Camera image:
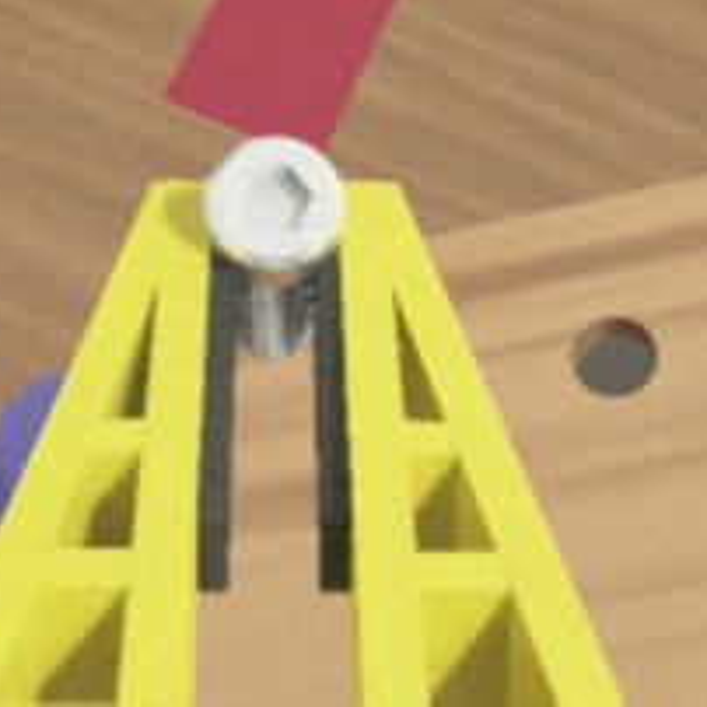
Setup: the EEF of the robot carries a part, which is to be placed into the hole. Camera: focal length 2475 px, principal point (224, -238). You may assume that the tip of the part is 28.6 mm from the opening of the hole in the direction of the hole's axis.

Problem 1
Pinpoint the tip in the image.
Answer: (273, 323)
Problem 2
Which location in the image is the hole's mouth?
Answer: (614, 356)
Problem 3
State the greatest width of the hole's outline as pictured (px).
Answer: 87 px
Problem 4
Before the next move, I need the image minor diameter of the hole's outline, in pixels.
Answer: 81 px
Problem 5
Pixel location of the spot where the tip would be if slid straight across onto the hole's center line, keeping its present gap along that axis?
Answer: (566, 172)
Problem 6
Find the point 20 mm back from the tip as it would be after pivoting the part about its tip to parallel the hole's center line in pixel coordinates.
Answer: (199, 175)
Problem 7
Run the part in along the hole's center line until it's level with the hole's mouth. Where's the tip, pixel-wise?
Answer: (357, 491)
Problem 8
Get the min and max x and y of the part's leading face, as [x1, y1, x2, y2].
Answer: [235, 286, 311, 361]
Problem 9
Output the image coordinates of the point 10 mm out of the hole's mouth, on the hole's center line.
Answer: (599, 297)
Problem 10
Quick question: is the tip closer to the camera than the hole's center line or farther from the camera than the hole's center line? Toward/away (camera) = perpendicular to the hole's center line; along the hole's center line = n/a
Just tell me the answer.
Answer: closer
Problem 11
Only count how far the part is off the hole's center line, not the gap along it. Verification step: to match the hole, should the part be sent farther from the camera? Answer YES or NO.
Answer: YES
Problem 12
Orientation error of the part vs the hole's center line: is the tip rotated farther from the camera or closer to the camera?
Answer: farther
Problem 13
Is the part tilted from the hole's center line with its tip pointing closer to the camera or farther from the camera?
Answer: farther
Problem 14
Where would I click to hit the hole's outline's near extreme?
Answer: (630, 394)
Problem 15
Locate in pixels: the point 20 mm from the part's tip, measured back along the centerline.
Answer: (273, 215)
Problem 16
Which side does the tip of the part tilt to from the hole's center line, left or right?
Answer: left
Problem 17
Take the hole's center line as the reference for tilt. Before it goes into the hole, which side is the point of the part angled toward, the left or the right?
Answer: It's angled toward the left.
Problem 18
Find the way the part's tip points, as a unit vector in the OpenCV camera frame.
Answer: [0.02, 0.50, 0.86]
